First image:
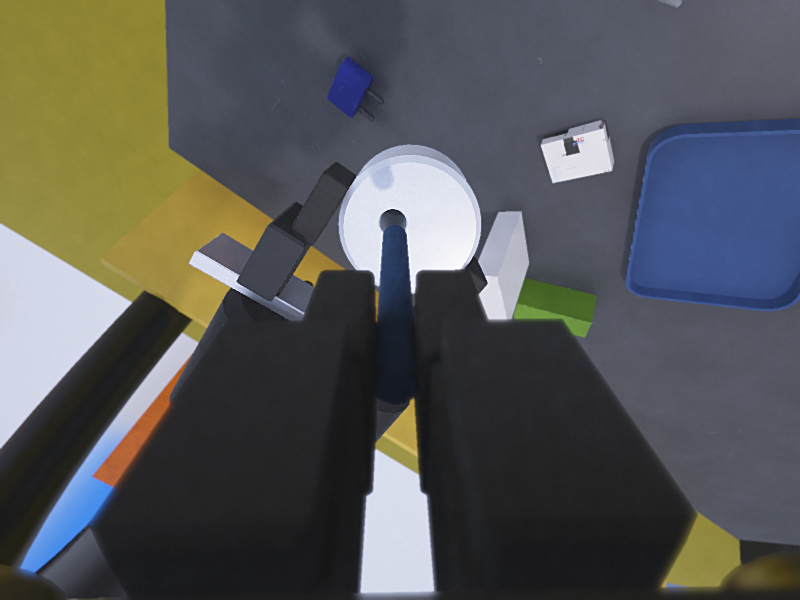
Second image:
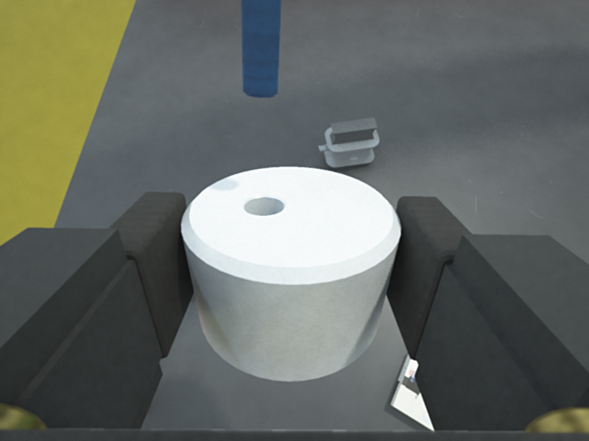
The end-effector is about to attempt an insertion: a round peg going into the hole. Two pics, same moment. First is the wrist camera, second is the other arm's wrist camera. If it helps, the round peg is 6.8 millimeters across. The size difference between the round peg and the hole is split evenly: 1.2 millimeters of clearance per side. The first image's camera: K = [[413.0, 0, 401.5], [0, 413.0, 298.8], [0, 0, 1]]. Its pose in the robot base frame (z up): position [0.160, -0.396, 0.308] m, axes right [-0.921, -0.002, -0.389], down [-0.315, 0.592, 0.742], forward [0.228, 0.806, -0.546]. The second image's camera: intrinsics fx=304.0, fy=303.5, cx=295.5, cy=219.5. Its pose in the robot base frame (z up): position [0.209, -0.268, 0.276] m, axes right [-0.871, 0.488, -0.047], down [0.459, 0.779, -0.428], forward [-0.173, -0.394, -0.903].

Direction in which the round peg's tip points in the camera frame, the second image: [-0.07, 0.85, 0.52]
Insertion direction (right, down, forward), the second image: [-0.02, 0.85, 0.52]
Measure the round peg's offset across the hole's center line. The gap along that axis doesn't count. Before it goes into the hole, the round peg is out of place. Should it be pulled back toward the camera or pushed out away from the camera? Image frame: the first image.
Pushed out
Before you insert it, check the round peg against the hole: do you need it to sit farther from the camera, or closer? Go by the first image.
Farther
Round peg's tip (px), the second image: (260, 95)
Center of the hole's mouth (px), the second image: (264, 204)
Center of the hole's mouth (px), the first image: (392, 223)
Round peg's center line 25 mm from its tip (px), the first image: (395, 273)
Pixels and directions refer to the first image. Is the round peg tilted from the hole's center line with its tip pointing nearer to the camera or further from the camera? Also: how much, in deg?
1 deg nearer
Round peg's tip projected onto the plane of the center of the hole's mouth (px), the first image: (397, 214)
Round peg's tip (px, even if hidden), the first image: (394, 235)
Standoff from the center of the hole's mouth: 0.022 m
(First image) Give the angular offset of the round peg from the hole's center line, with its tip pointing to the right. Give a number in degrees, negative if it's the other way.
-3
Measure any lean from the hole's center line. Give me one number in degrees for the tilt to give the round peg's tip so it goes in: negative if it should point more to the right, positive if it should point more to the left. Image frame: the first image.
-3°
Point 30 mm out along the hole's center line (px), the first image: (387, 255)
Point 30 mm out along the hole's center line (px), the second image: (258, 50)
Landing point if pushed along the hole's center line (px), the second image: (264, 197)
